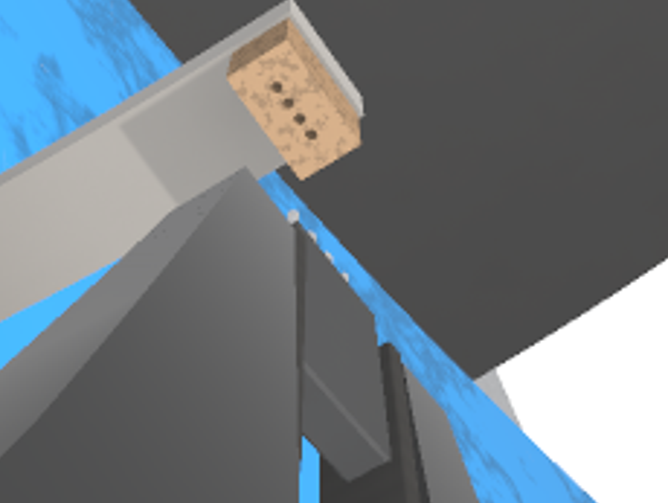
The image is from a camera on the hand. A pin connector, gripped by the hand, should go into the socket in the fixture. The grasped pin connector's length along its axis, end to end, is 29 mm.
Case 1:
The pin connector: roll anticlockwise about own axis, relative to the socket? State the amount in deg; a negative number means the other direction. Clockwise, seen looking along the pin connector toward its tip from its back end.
1
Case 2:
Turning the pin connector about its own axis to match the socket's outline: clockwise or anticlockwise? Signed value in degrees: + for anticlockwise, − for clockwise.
-1
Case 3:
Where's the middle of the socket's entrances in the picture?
(293, 111)
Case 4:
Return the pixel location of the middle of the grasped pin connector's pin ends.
(318, 246)
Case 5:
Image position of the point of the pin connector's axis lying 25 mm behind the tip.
(321, 392)
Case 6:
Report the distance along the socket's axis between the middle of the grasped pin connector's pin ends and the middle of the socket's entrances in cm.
4.46 cm
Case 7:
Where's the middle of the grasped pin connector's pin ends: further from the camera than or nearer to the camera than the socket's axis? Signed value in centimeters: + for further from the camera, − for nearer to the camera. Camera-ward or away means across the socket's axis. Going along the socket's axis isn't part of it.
-0.19
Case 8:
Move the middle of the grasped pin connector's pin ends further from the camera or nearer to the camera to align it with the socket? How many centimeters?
further, 0.19 cm
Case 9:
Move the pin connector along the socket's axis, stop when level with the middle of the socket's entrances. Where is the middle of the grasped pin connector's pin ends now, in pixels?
(316, 98)
